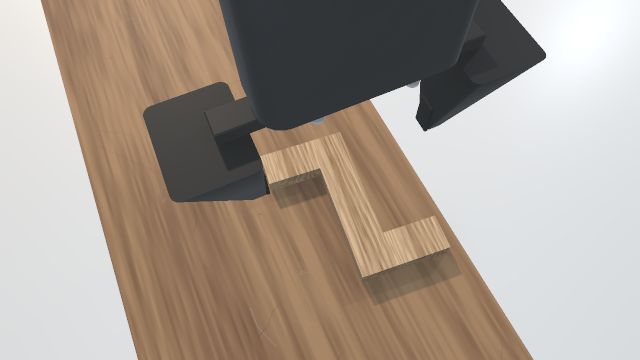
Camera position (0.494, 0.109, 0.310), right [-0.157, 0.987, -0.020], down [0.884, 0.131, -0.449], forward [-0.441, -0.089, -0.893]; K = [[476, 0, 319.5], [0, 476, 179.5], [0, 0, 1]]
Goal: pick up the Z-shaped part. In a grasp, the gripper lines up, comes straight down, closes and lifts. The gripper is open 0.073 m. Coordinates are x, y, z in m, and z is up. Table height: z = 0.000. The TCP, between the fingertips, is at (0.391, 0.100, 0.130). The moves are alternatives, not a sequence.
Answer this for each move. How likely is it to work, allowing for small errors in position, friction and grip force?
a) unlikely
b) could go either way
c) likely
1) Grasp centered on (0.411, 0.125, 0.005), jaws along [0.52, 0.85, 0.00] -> a
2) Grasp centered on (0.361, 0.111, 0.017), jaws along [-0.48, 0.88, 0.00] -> a
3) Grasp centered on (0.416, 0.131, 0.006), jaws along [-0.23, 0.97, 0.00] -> a
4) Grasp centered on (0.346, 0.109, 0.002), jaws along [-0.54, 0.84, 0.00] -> c
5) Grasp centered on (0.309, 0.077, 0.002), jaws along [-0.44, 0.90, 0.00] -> a
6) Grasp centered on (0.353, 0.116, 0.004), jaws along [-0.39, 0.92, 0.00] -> c
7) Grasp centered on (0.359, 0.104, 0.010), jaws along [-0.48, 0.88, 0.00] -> b
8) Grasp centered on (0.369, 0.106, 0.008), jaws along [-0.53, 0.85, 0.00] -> c
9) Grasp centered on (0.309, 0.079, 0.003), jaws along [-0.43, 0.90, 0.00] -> a
